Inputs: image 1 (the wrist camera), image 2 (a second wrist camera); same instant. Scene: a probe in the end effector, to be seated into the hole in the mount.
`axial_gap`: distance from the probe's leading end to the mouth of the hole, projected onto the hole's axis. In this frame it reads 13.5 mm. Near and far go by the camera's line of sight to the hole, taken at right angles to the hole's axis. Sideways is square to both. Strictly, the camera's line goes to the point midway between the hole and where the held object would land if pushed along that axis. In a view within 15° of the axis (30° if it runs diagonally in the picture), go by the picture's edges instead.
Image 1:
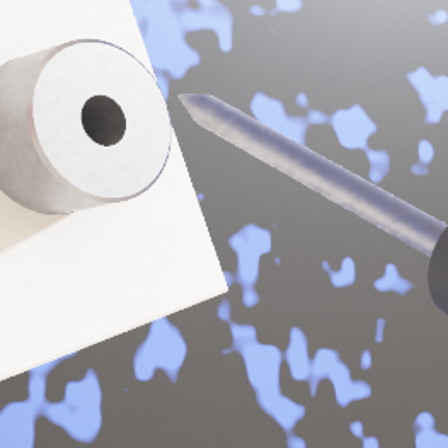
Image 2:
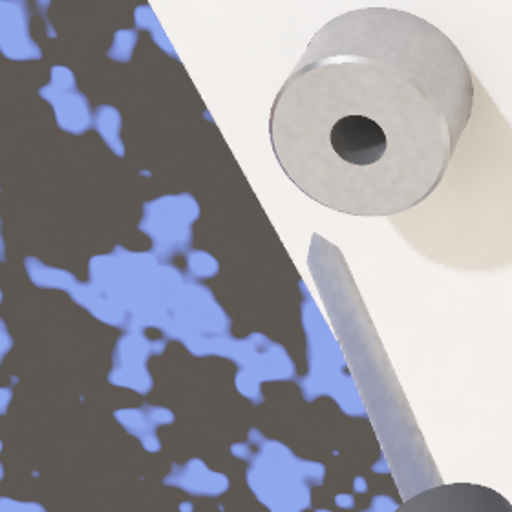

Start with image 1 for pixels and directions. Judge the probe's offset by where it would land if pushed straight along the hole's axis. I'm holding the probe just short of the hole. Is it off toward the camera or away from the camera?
It's off toward the camera.
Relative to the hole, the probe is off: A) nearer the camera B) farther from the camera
A
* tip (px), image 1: (180, 95)
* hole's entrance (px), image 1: (103, 120)
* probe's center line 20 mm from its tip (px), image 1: (318, 173)
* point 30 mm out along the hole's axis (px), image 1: (309, 65)
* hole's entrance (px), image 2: (358, 140)
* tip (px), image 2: (314, 234)
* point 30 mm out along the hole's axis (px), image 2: (247, 347)
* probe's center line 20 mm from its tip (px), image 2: (373, 372)
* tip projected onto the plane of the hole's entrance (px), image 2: (359, 150)
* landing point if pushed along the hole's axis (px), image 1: (94, 118)
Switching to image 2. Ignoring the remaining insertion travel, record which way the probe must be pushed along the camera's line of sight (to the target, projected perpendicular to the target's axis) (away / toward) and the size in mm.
Toward, 0.8 mm
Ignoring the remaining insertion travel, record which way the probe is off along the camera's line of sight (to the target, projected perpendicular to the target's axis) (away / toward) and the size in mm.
Away, 0.8 mm
